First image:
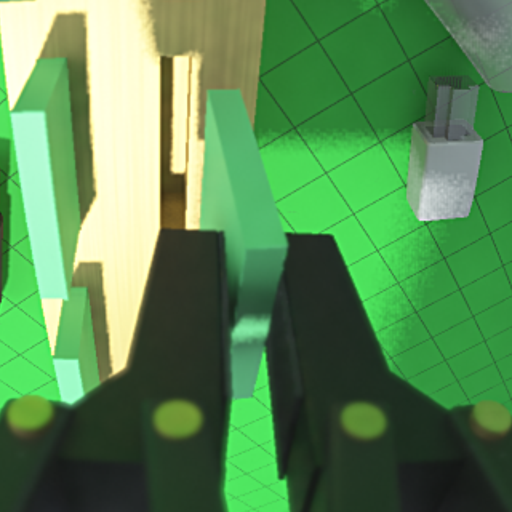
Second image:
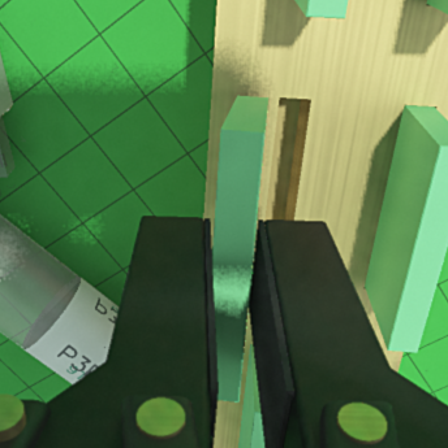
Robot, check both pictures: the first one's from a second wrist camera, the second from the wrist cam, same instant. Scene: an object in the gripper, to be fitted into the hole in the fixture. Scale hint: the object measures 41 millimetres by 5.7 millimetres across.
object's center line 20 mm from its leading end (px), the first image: (232, 251)
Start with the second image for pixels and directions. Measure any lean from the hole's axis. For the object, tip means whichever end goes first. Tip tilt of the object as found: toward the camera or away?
As found, the tip is tilted 9° away from the camera.
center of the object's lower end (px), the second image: (243, 203)
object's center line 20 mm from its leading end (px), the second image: (238, 236)
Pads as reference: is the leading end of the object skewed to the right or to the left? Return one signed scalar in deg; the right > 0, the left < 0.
8
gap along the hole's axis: 7.6 mm
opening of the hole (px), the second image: (282, 197)
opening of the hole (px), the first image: (173, 150)
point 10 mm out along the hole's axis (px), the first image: (174, 176)
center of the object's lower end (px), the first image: (216, 176)
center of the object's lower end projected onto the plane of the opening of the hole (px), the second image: (243, 188)
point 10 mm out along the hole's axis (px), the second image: (286, 218)
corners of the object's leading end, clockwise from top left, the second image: (237, 95), (268, 97), (249, 299), (222, 296)
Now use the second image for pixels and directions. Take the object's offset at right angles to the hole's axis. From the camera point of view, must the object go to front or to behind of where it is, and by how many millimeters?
To behind, 3.2 mm
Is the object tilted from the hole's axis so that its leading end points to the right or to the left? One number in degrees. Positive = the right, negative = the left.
3
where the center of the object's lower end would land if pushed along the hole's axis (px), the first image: (213, 157)
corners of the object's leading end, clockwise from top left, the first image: (207, 89), (239, 88), (222, 246), (197, 247)
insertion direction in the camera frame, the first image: [-0.05, -0.67, 0.74]
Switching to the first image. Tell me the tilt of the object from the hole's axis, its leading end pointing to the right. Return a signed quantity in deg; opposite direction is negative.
-4
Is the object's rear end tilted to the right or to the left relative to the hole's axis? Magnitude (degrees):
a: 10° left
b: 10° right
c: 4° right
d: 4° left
c
